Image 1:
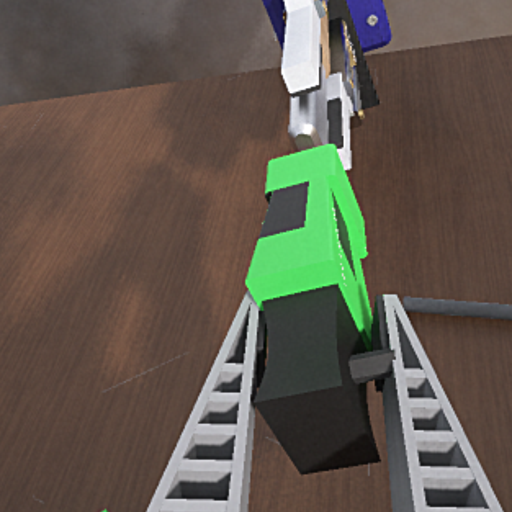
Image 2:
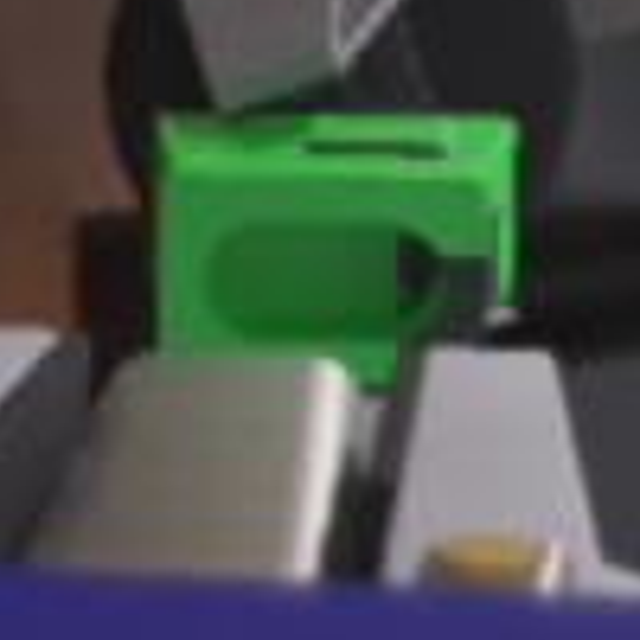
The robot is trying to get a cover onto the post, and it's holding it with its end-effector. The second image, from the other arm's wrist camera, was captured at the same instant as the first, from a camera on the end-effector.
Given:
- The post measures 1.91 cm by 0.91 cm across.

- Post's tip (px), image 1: (309, 152)
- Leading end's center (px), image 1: (317, 192)
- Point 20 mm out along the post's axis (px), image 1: (308, 193)
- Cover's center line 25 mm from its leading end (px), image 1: (318, 259)
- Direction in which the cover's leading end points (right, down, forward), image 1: [0.02, -0.59, 0.81]
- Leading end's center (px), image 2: (323, 282)
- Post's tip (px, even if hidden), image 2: (235, 409)
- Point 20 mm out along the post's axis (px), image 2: (249, 352)
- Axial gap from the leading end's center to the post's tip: 28 mm
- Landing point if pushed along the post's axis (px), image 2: (315, 351)
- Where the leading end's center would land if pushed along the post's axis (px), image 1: (316, 134)

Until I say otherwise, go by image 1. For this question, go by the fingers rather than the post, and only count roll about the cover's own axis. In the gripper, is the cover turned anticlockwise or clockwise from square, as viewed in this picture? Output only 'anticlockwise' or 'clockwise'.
anticlockwise

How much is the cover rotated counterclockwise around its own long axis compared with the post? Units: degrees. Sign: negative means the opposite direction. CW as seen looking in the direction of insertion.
-1

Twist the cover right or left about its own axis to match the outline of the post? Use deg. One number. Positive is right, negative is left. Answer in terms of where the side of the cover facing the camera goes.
-1

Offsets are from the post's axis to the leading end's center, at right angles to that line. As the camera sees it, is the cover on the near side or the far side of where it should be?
the near side

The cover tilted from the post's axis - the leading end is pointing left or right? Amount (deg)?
0°

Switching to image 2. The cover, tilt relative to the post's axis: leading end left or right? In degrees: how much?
0°
